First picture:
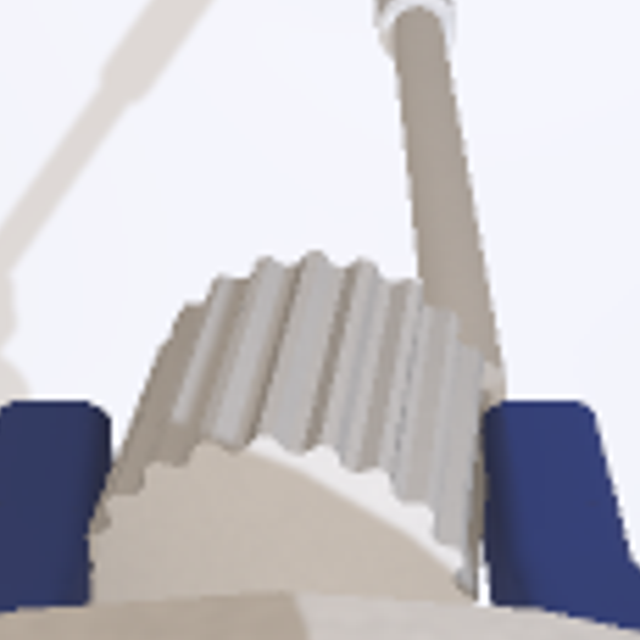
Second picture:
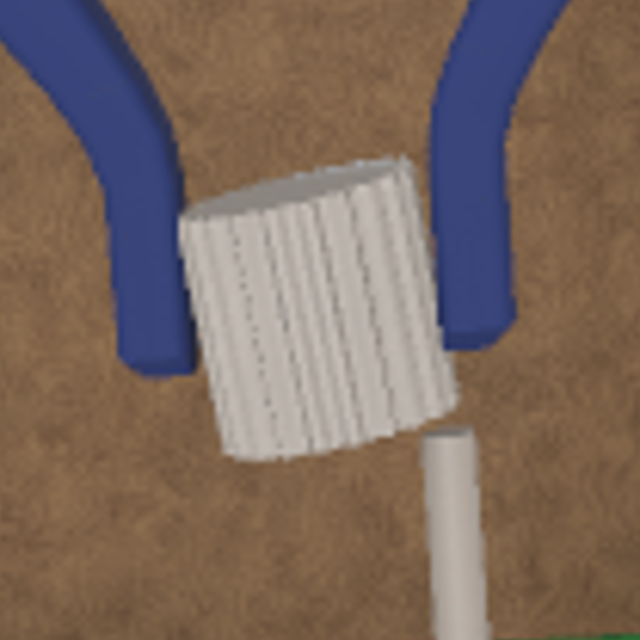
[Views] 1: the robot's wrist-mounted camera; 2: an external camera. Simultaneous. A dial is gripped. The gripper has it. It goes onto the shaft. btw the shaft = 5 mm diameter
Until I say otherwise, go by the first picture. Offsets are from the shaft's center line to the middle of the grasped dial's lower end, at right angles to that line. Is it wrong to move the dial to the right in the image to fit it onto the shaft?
No

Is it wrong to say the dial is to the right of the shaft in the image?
Yes

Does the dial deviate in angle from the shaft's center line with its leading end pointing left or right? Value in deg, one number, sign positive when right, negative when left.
7

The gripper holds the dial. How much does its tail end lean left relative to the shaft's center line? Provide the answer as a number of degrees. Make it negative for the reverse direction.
7

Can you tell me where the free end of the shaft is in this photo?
(469, 391)

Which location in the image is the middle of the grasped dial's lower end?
(321, 406)

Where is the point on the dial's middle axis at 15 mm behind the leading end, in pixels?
(292, 532)

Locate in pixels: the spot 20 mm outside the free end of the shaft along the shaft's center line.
(494, 561)

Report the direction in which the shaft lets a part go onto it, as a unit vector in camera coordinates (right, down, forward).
[0.00, -0.50, 0.87]

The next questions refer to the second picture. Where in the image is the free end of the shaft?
(447, 432)

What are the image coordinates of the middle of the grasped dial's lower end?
(341, 425)

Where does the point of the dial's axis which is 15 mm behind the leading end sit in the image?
(309, 271)

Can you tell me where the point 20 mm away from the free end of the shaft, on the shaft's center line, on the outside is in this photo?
(432, 220)

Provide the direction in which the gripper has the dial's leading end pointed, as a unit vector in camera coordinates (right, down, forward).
[0.24, 0.93, 0.28]

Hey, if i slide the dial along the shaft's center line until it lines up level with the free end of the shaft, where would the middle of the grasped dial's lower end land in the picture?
(342, 441)

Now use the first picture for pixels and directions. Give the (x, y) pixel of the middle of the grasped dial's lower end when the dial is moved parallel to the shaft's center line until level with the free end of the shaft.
(321, 394)
